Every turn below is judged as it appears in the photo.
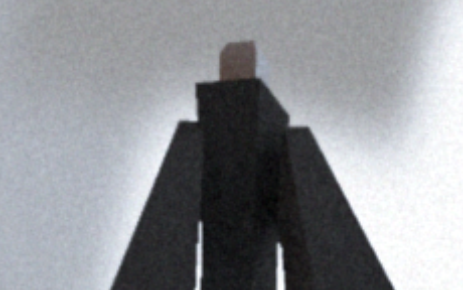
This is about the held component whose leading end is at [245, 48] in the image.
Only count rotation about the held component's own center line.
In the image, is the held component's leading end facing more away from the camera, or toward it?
Away
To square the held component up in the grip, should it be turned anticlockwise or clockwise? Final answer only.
Clockwise
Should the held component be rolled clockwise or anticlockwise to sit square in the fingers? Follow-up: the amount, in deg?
20° clockwise
